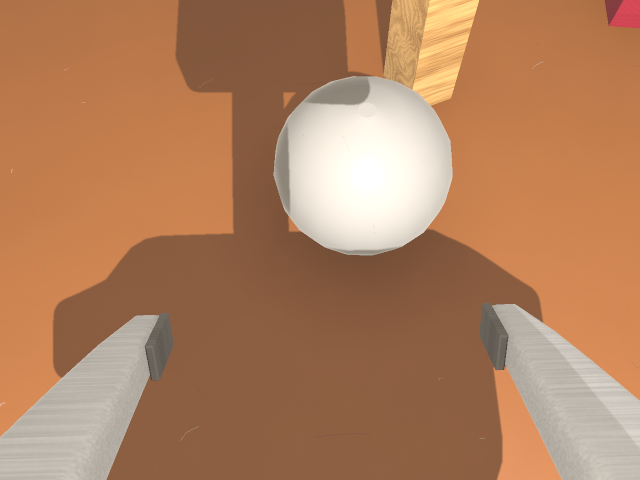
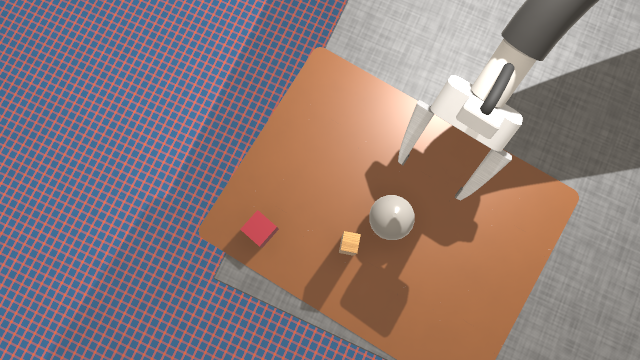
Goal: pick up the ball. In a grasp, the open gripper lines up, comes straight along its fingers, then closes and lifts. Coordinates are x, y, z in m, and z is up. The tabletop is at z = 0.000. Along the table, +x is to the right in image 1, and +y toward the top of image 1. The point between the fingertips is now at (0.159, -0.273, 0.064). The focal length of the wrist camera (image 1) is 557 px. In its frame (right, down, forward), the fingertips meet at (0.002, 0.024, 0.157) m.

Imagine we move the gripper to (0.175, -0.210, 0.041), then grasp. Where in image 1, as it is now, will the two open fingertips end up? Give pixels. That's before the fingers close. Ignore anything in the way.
(251, 181) and (488, 173)

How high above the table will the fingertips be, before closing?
0.041 m

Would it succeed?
Yes.
